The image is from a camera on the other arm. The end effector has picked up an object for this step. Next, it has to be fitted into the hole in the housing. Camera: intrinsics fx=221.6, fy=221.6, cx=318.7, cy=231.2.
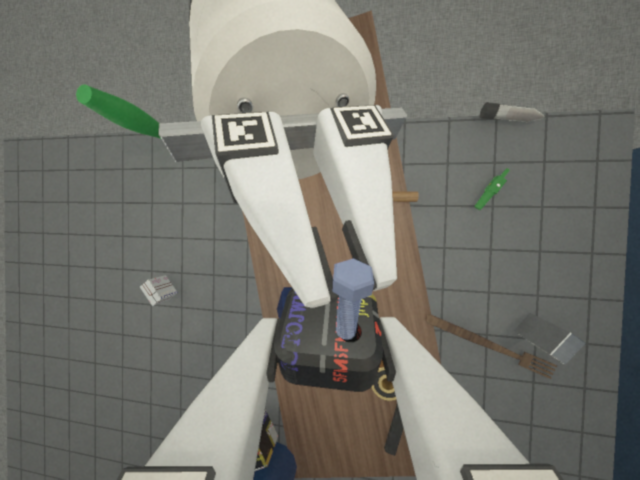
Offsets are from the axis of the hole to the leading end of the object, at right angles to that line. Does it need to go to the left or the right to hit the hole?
right
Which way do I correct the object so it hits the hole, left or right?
right
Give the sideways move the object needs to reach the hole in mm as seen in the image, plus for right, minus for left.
+1.2 mm
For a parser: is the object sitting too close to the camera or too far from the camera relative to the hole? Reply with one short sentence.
It is too close to the camera.
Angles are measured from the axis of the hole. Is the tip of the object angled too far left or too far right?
Too far left
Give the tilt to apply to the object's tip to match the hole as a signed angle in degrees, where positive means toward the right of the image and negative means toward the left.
+2°
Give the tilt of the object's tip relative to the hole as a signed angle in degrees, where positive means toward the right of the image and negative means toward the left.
-2°
